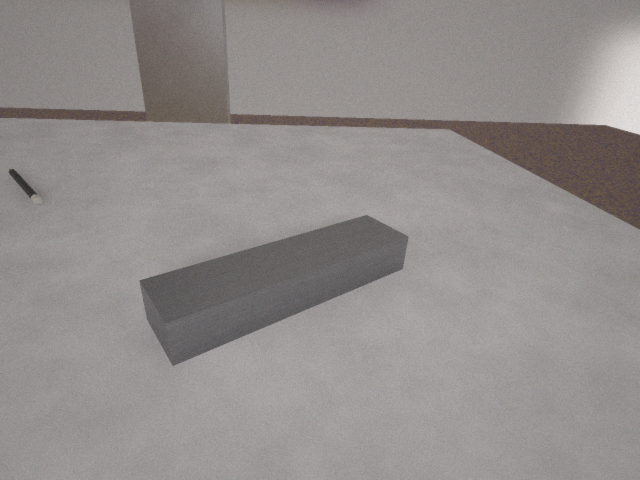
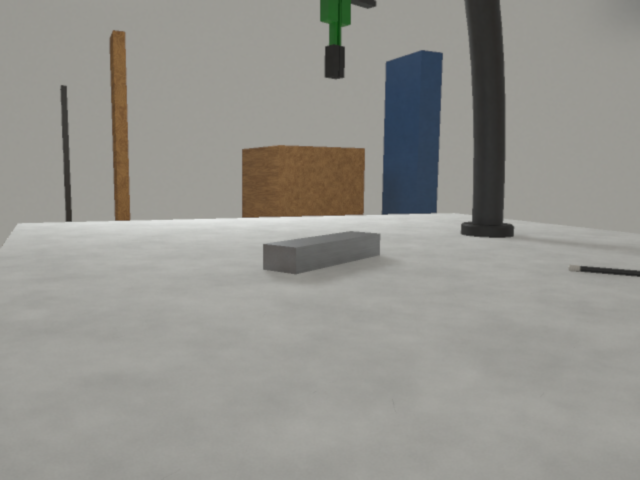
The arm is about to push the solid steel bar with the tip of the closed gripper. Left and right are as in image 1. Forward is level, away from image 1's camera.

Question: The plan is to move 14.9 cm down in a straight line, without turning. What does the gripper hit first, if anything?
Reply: Nothing
